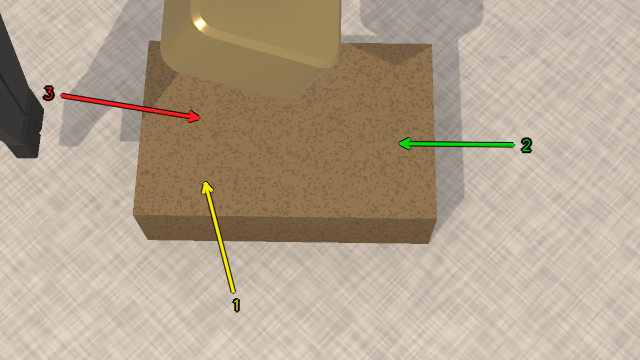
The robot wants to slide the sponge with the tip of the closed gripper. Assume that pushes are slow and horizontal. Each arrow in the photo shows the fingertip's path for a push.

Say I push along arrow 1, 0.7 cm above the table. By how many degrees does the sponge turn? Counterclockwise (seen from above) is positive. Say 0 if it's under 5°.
-25
